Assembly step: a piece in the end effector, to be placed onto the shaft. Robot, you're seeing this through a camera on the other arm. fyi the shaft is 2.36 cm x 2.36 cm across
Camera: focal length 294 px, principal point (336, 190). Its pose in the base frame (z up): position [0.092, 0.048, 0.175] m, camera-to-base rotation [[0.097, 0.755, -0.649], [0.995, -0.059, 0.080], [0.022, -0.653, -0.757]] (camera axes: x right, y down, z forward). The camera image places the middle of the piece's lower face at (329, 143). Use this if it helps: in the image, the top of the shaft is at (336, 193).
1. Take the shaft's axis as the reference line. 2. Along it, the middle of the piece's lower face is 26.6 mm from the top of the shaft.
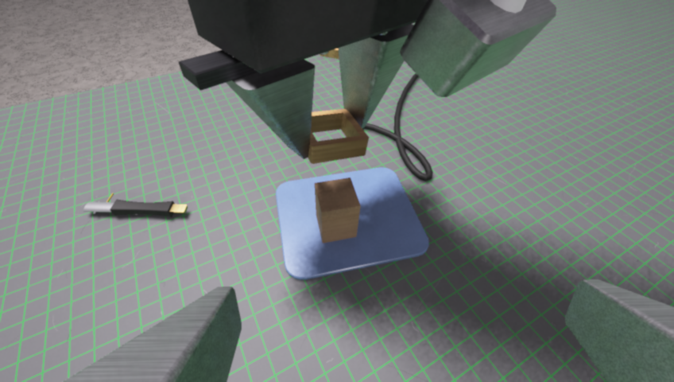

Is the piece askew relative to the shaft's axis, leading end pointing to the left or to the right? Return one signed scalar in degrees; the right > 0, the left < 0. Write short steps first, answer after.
Leading end at (329, 143)
10 mm back along its center line: (330, 128)
If it were straight, that would be at (329, 129)
The difference has a component of 1.5 px to the right
At about 1.81 px/mm, that's 1.5 / 1.81 = 0.8 mm
Its top leans asin(0.8 / 10) = 5° that way, so its leading end points to the left
So: -5
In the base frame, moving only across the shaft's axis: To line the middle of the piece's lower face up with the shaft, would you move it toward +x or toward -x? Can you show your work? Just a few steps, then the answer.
Move to the right ≈ 4.9 mm, along [0.10, 0.99, 0.00]
Move further from the camera ≈ -15.8 mm, along [-0.99, 0.10, 0.00]
x: 4.9 × 0.1 + -15.8 × -0.99 = 16.1 mm
So: +x
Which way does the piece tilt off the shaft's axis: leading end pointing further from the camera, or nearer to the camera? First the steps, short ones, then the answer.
Leading end at (329, 143)
10 mm back along its center line: (330, 128)
If it were straight, that would be at (329, 129)
The difference has a component of 1.1 px further from the camera
At about 1.12 px/mm, that's 1.1 / 1.12 = 1.0 mm
Its top leans asin(1.0 / 10) = 6° that way, so its leading end points nearer to the camera
So: nearer
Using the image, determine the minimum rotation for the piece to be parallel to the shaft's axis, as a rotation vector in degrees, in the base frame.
[5, 5, 0]
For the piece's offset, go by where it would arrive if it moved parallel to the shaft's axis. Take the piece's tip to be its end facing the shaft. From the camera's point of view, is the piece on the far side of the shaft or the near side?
The far side
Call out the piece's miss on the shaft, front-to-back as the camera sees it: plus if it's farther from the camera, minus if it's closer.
+15.8 mm
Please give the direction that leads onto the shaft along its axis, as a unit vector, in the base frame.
[0.00, 0.00, -1.00]
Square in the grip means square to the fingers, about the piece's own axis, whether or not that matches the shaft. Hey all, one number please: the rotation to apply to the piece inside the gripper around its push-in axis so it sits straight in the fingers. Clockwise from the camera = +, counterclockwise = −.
-21°
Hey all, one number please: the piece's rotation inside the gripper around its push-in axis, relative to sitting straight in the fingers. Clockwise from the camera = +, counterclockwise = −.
21°
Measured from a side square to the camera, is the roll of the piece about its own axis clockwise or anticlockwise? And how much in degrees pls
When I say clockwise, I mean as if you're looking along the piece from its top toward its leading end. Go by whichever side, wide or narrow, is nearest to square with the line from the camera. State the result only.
24° anticlockwise
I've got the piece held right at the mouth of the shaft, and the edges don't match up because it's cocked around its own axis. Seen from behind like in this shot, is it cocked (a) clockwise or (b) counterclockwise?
b
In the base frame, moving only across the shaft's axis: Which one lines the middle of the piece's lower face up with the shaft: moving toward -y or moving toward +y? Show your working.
Move to the right ≈ 4.9 mm, along [0.10, 0.99, 0.00]
Move further from the camera ≈ -15.8 mm, along [-0.99, 0.10, 0.00]
y: 4.9 × 0.99 + -15.8 × 0.1 = 3.3 mm
So: +y
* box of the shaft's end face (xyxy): [314, 177, 360, 212]
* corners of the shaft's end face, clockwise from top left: (314, 182), (350, 177), (360, 205), (321, 212)
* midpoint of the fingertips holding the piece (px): (328, 137)
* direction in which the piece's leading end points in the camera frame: [-0.10, 0.72, 0.69]
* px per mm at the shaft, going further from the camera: 1.3
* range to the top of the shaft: 18.0 cm
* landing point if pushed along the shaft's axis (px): (329, 175)
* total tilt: 7°
